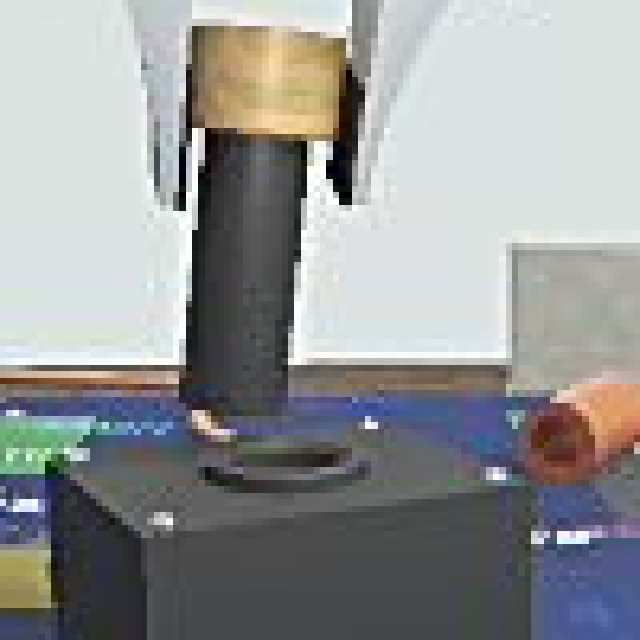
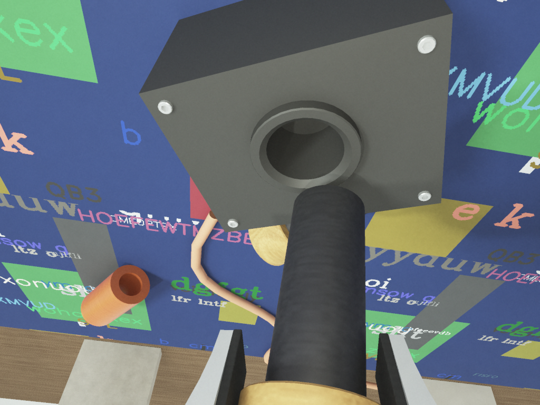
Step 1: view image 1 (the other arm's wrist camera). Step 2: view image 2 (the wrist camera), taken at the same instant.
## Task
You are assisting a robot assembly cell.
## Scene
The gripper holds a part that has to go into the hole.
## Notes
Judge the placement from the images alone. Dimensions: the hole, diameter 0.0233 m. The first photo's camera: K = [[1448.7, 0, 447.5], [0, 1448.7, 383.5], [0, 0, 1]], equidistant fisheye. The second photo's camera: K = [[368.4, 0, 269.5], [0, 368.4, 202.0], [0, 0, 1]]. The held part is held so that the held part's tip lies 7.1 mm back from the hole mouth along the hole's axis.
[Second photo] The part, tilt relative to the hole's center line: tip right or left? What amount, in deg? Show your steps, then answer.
Tip at (328, 209)
50 mm back along its center line: (315, 376)
If it were straight, that would be at (338, 378)
The difference has a component of 22.6 px left
At about 4.49 px/mm, that's 22.6 / 4.49 = 5.0 mm
Its tail end leans asin(5.0 / 50) = 6° that way, so its tip points right
Answer: Right, 6°
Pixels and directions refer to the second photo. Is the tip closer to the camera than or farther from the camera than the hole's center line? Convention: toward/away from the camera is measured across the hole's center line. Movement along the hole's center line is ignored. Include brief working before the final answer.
The second photo: tip at (328, 209), hole at (304, 156)
The first photo: tip at (232, 405), hole at (283, 454)
Let g be the gap along the axis, d the offset away from the second photo's camera, and s the offset to the right in the second photo
s ≈ 6.6 mm
In the second photo it looks 16.8 mm out along the axis: 0.66 g + 0.75 d - 0.03 s = 16.8
In the first photo it looks 10.2 mm out along the axis: 0.97 g + 0.23 d - 0.06 s = 10.2
Solving: g = 7.0 mm, d = 16.5 mm
Answer: Farther
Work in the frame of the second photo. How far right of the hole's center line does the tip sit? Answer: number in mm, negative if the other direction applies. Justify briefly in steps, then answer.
Tip at (328, 209), hole at (304, 156)
Gap along the axis ≈ 7.1 mm
Pushed straight in, it lands at (327, 193)
Its miss has a component of 21.3 px right
Scale that way ≈ 3.23 px/mm
Offset = 21.3 / 3.23 = 6.6 mm
Answer: 6.6
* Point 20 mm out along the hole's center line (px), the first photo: (282, 355)
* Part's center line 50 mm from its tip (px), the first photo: (254, 163)
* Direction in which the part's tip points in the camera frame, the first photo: [-0.11, 0.98, 0.16]
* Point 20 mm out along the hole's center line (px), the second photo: (305, 207)
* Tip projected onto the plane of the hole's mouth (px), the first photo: (232, 438)
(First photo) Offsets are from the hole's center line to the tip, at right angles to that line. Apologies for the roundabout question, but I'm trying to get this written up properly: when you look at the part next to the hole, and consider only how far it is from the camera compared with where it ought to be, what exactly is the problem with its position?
It's too far from the camera
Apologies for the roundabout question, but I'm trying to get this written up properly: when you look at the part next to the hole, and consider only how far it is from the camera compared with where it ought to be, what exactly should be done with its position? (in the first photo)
Move it closer to the camera
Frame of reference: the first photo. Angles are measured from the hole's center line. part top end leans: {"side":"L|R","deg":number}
{"side":"R","deg":6}
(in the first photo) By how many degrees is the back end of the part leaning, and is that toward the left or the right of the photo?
6°, toward the right.
